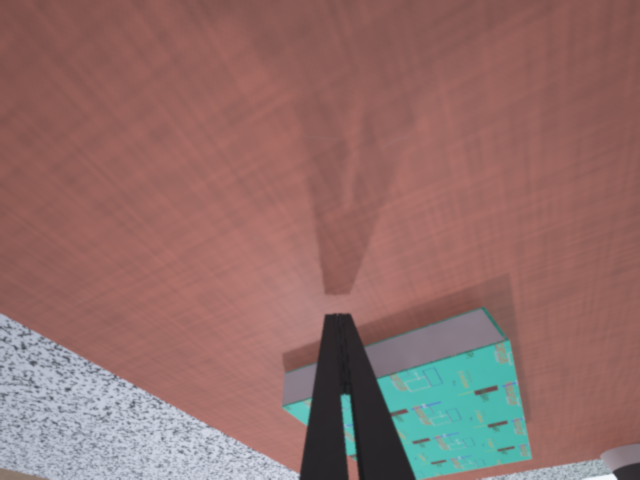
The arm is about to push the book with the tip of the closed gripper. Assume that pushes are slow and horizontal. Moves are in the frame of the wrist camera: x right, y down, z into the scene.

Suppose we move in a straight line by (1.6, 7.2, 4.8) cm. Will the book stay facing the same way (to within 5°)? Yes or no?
No
